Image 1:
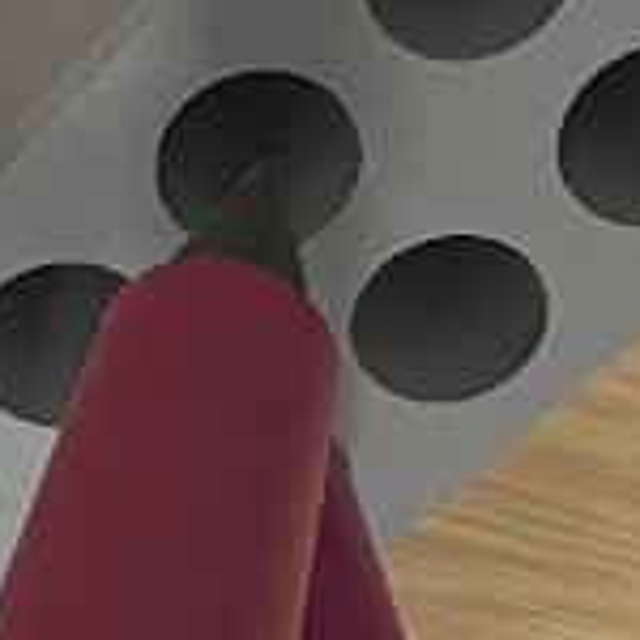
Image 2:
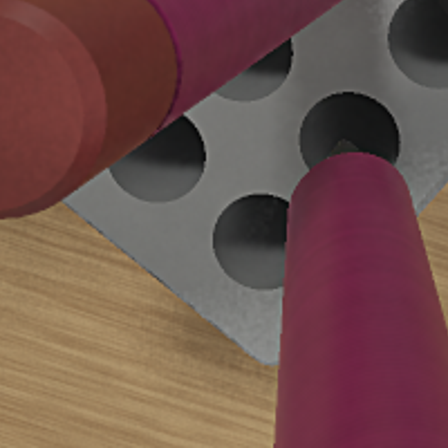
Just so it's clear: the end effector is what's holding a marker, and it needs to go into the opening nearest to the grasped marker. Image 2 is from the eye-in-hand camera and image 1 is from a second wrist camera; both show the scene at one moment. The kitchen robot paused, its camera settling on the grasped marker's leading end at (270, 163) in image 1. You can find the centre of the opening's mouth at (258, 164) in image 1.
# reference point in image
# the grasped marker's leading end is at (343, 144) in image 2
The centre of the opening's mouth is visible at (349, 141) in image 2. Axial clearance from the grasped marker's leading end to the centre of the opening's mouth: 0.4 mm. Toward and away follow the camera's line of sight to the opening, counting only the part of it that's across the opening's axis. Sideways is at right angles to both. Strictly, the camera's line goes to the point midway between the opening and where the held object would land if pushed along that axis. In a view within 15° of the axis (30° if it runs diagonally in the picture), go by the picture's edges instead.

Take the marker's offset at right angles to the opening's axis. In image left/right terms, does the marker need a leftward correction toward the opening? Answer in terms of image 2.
No

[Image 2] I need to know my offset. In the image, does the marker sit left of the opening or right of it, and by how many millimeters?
Left of it, 1 mm

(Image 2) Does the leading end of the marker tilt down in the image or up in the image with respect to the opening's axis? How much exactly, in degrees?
Down, 1°

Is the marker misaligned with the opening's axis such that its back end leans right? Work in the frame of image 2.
Yes

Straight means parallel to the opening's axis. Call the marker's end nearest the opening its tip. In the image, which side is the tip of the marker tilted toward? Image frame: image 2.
Left
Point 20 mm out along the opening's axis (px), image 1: (308, 304)
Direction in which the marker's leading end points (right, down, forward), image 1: [0.27, -0.44, 0.86]
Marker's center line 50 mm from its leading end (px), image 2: (359, 294)
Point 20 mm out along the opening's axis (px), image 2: (311, 192)
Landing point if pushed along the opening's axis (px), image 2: (344, 143)
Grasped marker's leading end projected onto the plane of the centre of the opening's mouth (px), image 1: (269, 161)
